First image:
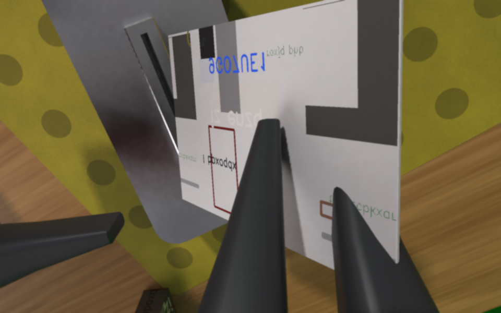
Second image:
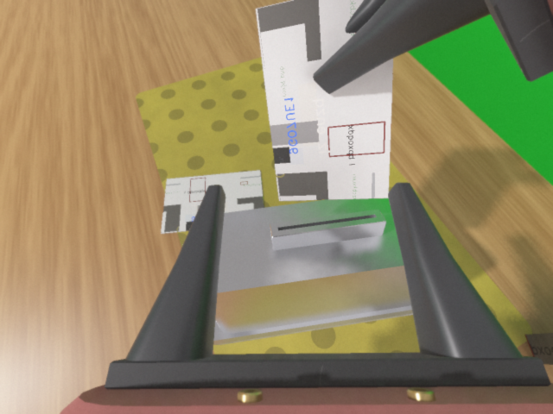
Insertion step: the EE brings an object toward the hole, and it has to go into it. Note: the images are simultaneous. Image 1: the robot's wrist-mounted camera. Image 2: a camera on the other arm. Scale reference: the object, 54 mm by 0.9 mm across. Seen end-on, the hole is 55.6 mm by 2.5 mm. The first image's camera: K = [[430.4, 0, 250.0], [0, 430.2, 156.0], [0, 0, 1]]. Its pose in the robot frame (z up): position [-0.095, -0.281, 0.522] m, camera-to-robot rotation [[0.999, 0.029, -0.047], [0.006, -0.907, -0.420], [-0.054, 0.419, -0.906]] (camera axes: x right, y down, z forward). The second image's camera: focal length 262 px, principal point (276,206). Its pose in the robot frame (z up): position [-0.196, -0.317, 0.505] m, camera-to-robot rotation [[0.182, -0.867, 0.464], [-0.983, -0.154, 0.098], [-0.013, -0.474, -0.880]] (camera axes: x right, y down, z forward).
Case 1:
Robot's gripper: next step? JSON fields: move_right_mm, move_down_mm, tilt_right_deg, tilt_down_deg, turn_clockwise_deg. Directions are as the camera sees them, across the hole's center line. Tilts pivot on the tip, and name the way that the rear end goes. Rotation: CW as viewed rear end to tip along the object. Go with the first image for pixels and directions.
{"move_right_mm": 1.4, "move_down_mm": -0.6, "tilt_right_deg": -19, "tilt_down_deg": 7, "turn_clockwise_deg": -19}
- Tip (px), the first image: (176,120)
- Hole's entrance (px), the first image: (174,107)
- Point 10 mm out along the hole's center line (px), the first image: (177,113)
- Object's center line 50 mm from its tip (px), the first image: (269,133)
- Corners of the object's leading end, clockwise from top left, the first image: (168,40), (170,40), (184,194), (181,194)
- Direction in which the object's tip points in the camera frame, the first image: [-0.58, -0.13, 0.81]
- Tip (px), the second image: (330,199)
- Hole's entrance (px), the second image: (327,222)
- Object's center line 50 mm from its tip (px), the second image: (325,93)
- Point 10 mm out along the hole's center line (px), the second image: (328,209)
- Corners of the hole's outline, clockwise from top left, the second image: (277,227), (374,214), (376,217), (278,230)
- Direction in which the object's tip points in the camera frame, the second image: [0.12, 0.93, 0.35]
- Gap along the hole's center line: 18 mm
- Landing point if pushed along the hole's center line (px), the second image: (328,224)
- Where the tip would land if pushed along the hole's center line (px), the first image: (170,109)
